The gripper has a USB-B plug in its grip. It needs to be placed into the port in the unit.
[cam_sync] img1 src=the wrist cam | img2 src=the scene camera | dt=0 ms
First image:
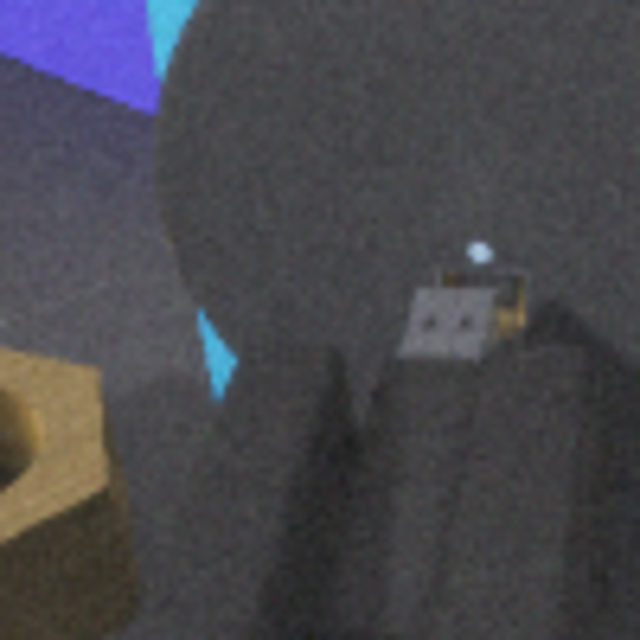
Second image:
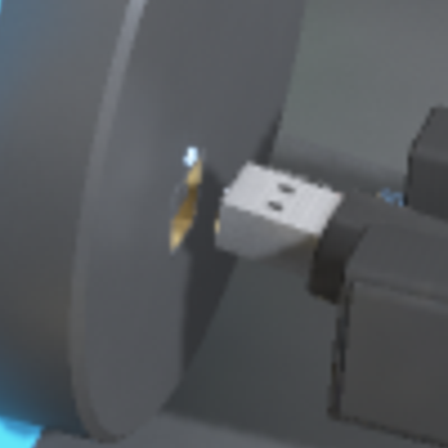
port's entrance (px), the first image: [484, 304]
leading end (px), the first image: [460, 314]
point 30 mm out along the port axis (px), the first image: [448, 488]
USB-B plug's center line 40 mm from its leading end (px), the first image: [393, 611]
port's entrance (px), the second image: [185, 206]
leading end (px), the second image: [227, 206]
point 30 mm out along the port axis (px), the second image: [443, 268]
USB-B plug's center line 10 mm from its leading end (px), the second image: [311, 235]
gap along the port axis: 5.4 mm
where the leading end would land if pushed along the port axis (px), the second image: [181, 195]
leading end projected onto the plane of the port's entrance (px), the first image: [467, 284]

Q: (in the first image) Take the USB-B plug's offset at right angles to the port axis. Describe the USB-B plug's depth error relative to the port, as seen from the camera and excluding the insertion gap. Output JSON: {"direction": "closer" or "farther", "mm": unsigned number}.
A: {"direction": "closer", "mm": 2.0}

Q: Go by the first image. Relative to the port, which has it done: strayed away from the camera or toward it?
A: toward

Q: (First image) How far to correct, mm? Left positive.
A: -2.2 mm

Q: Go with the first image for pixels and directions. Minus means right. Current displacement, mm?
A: 2.2 mm

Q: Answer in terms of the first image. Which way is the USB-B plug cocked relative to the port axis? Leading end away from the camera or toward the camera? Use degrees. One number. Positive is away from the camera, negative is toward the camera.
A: -6

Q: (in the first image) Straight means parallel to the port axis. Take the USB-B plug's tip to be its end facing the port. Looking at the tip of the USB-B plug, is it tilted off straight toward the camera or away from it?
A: Toward

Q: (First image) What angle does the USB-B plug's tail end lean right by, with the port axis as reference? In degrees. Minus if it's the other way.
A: -1
